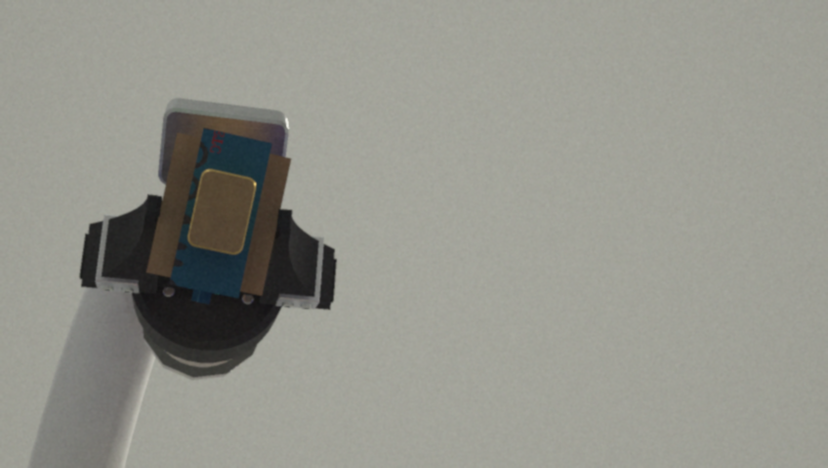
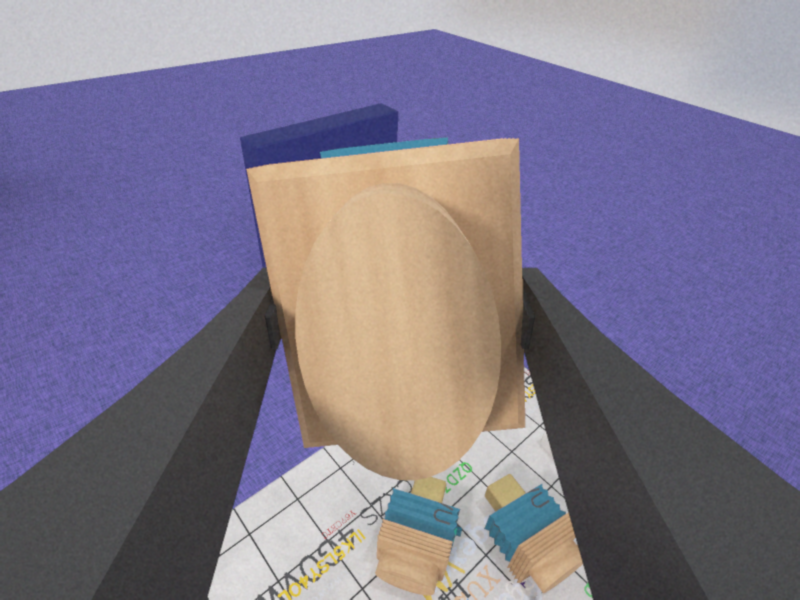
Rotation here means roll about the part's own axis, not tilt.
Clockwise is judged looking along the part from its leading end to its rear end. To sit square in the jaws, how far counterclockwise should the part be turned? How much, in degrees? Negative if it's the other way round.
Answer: 6

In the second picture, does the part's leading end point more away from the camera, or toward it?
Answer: Away
